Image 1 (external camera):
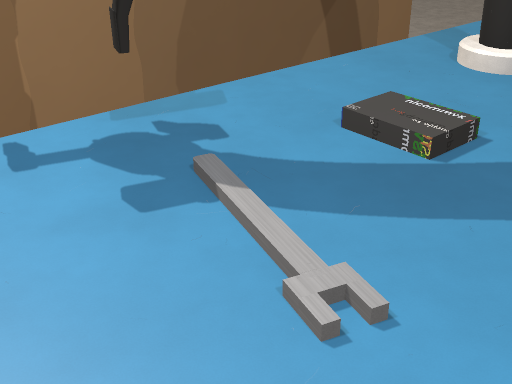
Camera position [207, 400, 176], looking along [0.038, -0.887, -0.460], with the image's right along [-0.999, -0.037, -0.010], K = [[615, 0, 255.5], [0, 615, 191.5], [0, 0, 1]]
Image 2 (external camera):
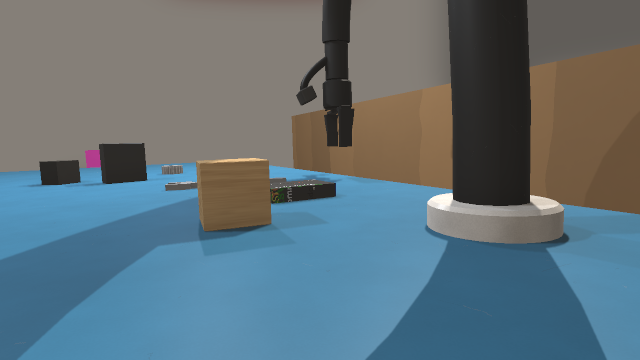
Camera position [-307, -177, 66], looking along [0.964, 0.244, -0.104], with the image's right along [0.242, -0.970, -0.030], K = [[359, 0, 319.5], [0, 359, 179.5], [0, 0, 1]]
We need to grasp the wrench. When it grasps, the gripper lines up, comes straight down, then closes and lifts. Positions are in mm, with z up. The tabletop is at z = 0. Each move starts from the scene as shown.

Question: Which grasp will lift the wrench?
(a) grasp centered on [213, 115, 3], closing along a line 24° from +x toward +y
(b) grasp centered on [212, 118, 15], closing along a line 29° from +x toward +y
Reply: (a)

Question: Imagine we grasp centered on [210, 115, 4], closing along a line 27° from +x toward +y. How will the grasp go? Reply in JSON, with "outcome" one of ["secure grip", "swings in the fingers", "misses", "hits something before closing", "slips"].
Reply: {"outcome": "secure grip"}

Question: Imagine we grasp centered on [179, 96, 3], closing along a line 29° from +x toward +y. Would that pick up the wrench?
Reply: Yes

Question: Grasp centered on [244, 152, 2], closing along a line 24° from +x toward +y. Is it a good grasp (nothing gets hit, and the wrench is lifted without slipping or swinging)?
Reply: No

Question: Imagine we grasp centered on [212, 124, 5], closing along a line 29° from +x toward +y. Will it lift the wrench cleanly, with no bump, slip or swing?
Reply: Yes

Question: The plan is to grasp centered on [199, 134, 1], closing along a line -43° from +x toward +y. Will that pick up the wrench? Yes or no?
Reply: No

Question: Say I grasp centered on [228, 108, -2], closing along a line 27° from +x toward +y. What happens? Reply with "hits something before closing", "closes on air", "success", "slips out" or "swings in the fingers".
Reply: hits something before closing
